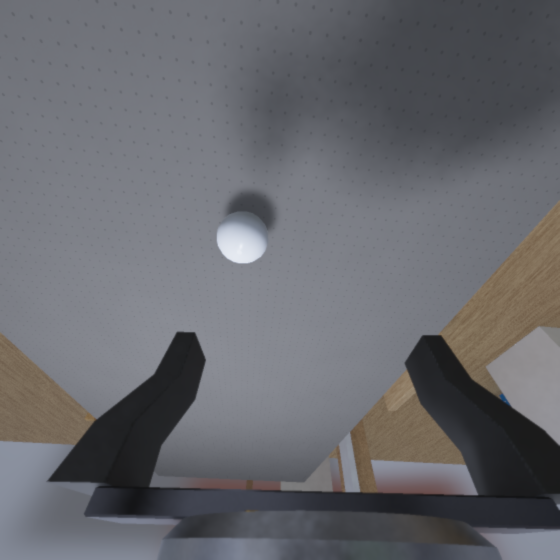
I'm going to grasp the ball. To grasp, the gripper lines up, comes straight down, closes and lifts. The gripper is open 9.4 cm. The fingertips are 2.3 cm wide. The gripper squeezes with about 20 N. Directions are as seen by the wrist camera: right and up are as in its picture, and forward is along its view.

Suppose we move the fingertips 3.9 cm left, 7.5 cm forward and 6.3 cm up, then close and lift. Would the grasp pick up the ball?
Yes.

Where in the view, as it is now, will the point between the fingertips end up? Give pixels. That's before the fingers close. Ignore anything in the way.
[243, 237]

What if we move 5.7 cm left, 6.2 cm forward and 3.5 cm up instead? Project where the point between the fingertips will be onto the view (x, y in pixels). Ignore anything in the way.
[215, 273]

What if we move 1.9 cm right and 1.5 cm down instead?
[348, 381]

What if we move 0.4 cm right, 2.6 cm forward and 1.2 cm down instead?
[308, 356]

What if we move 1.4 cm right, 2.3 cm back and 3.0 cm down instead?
[352, 453]
